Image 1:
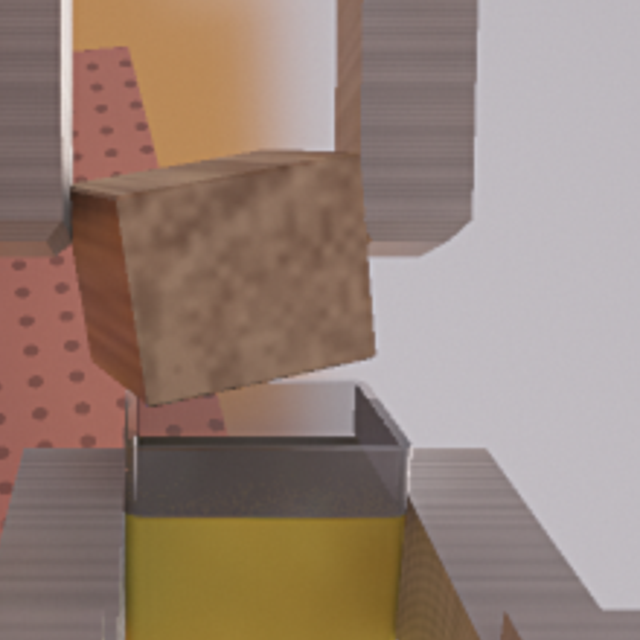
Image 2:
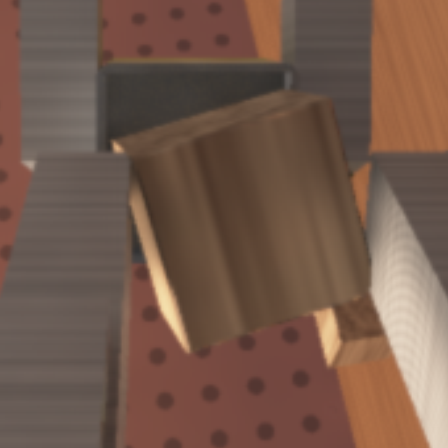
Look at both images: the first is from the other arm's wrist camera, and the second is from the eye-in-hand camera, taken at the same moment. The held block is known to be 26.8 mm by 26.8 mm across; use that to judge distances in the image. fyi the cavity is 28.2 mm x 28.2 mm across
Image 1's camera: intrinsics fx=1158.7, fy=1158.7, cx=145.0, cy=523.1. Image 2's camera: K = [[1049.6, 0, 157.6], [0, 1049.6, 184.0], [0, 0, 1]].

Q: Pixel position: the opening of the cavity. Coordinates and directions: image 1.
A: (256, 410)
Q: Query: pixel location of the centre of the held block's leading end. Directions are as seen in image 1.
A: (224, 361)
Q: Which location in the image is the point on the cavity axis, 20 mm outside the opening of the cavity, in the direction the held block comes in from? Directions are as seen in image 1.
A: (262, 237)
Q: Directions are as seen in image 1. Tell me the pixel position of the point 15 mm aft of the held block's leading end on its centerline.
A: (208, 235)
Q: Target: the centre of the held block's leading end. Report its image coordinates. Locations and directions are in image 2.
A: (222, 200)
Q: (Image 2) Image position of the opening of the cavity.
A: (197, 164)
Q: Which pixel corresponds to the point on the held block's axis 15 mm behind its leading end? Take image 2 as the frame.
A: (246, 217)
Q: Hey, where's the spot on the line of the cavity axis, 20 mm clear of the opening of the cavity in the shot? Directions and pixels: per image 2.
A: (203, 183)
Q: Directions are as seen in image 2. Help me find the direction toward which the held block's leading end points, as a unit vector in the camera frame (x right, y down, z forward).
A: [-0.16, -0.14, 0.98]
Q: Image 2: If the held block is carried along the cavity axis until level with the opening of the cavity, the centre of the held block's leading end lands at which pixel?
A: (220, 195)
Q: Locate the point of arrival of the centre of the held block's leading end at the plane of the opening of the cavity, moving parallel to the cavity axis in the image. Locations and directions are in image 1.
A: (223, 400)
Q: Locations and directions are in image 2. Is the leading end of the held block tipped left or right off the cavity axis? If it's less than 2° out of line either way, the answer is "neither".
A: left
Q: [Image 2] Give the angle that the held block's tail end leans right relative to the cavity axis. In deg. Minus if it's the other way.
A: 9
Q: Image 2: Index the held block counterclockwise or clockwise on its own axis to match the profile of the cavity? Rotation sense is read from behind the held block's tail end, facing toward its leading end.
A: clockwise
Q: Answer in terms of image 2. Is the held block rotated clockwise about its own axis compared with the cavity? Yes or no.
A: no
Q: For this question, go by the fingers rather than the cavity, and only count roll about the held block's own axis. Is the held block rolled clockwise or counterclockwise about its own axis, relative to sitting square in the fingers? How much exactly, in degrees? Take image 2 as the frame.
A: counterclockwise, 16°
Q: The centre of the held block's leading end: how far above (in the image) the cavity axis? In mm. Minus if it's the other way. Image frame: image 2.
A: -4.8
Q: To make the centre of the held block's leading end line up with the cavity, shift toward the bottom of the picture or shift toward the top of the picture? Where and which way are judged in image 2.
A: up
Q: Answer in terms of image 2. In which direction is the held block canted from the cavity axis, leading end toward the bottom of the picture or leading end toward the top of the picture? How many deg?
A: 0°
